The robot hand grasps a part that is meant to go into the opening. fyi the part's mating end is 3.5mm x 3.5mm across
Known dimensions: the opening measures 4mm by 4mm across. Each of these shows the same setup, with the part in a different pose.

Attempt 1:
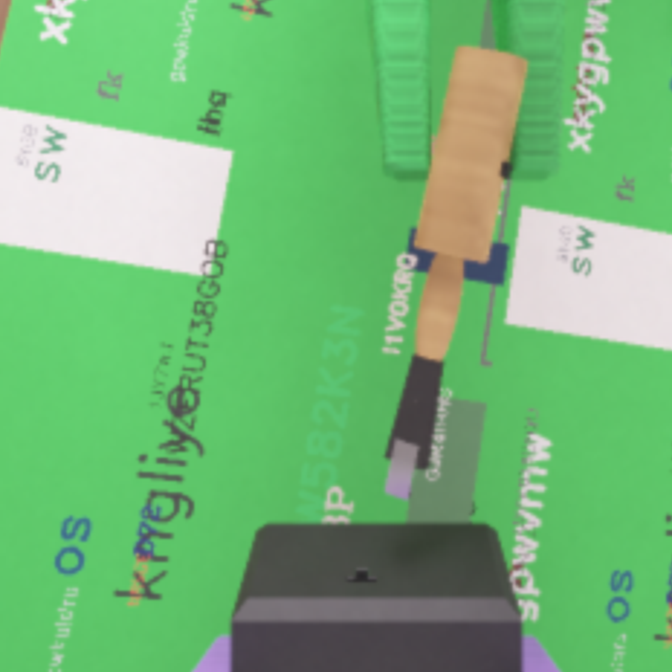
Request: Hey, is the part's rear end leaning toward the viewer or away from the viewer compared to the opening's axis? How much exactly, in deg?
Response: away, 5°

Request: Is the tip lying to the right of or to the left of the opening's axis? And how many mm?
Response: right, 5.4 mm

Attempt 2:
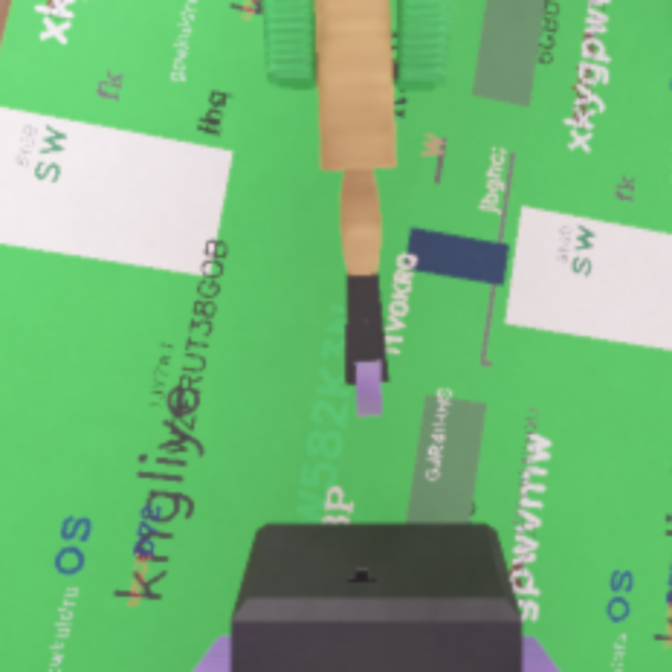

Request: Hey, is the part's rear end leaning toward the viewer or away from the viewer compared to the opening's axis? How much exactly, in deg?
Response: 0°

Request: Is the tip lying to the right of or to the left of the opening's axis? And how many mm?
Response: right, 0.8 mm

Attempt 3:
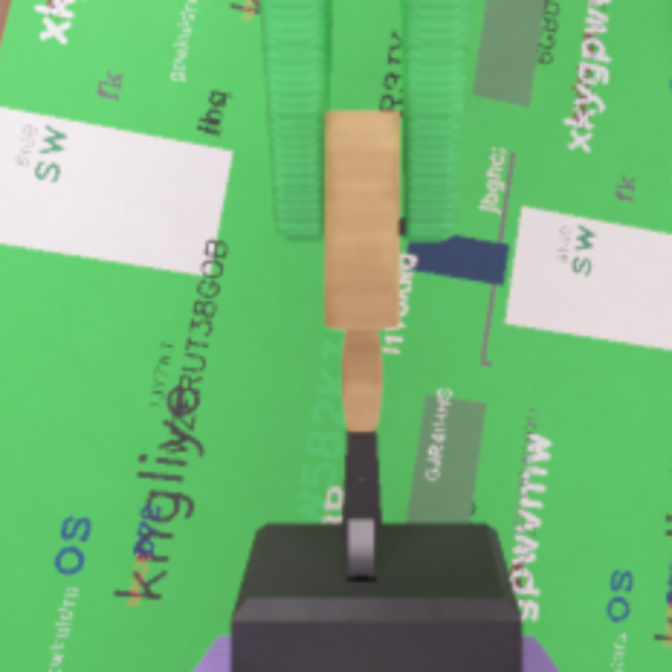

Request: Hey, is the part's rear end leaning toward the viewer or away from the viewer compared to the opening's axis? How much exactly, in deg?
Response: 0°

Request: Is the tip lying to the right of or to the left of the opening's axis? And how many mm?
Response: 0.0 mm

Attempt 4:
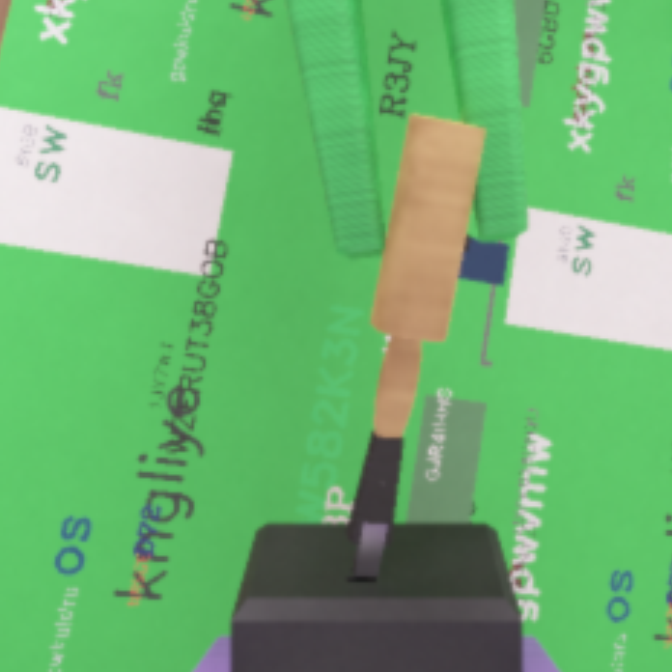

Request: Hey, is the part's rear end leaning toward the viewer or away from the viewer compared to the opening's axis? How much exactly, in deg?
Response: toward, 2°

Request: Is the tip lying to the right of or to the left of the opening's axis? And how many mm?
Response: right, 0.1 mm

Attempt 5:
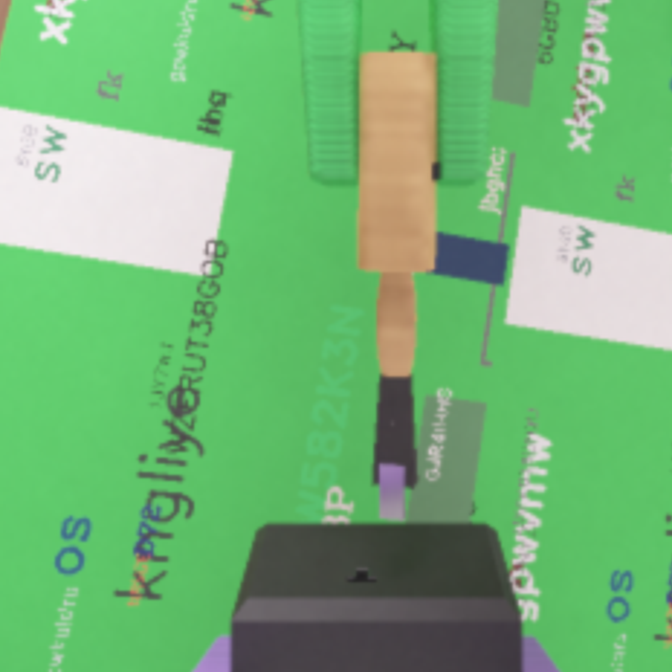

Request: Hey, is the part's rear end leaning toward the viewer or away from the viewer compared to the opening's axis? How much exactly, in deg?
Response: 0°

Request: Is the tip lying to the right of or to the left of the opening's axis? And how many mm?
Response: right, 4.6 mm
